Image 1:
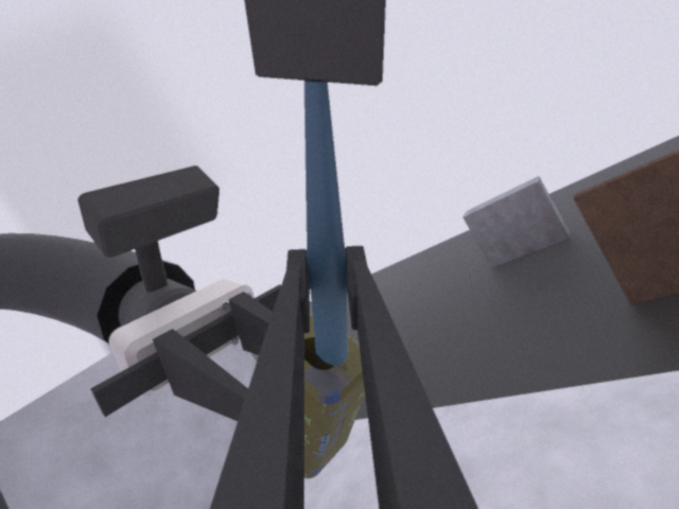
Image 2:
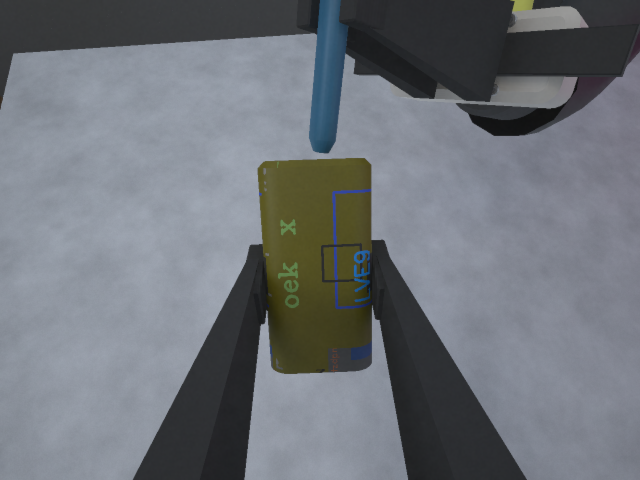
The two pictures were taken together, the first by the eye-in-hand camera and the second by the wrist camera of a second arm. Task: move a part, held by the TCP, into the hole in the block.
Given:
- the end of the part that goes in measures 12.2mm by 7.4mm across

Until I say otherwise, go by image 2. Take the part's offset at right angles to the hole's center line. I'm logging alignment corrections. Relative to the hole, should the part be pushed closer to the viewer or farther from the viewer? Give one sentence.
It should be pushed closer to the viewer.

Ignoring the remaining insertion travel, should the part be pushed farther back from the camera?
No.

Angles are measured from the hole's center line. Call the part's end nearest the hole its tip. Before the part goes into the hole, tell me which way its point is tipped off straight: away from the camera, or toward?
Away

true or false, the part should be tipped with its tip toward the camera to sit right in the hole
true

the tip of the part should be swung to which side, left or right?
right
